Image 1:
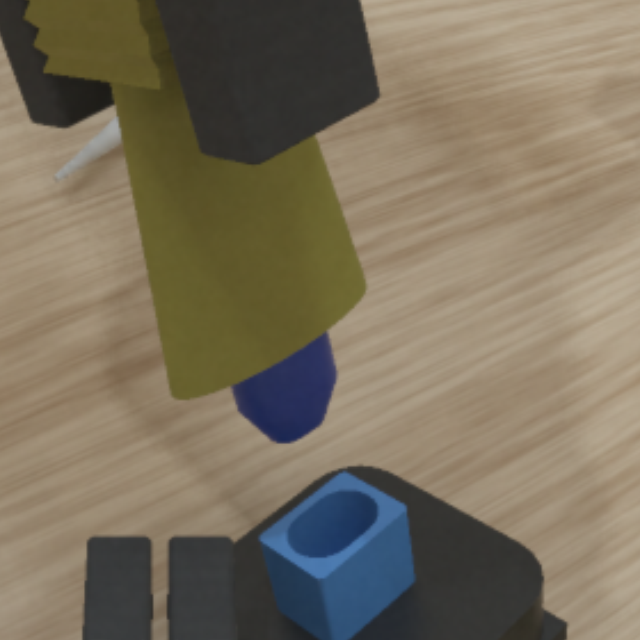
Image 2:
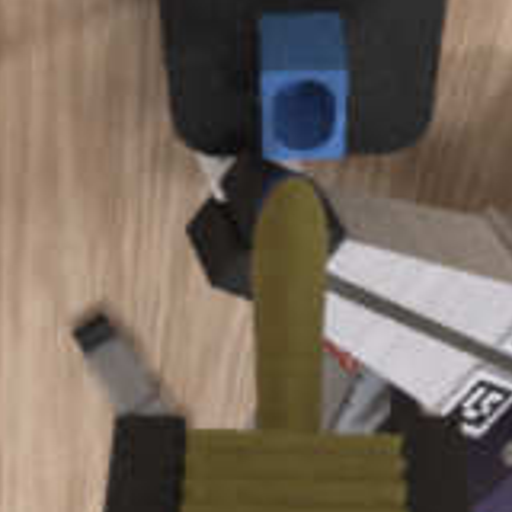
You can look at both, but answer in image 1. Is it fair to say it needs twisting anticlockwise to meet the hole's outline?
Yes
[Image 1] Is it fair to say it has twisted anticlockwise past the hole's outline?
No
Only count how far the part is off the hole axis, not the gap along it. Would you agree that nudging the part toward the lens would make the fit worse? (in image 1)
No
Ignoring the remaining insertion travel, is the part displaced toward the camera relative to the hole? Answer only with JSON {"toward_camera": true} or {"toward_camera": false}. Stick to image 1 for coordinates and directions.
{"toward_camera": false}
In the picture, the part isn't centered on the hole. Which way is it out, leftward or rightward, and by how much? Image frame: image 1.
Leftward, 2.2 mm
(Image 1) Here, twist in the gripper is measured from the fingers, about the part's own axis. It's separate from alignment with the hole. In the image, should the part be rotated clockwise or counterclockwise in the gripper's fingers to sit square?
counterclockwise
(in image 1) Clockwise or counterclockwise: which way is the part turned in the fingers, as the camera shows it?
clockwise
